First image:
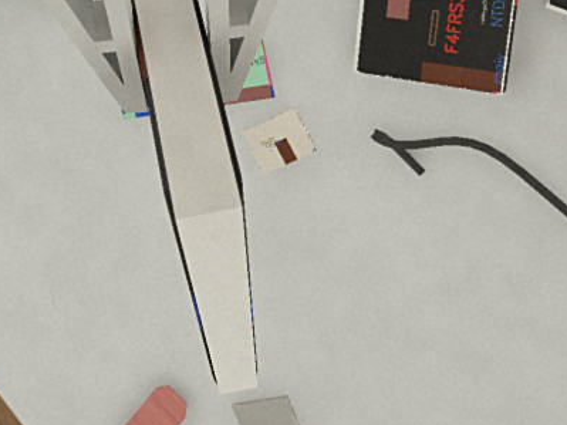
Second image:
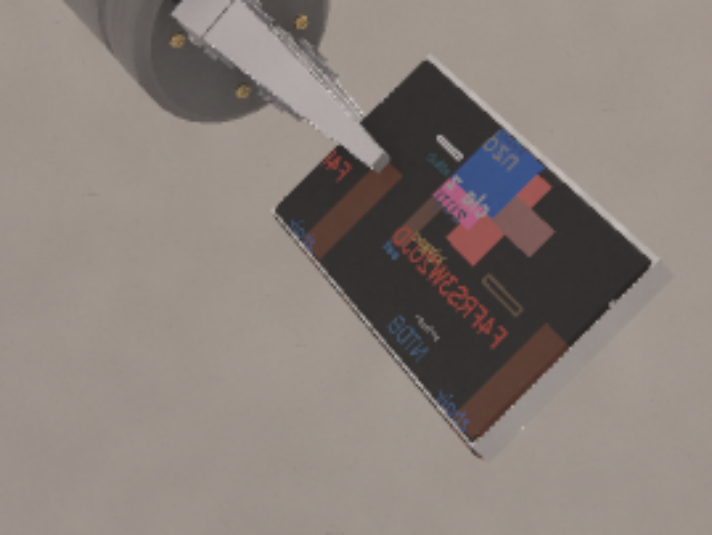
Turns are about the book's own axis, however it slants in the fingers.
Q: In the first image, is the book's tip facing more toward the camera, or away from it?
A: away
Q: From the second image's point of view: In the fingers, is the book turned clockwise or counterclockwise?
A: clockwise
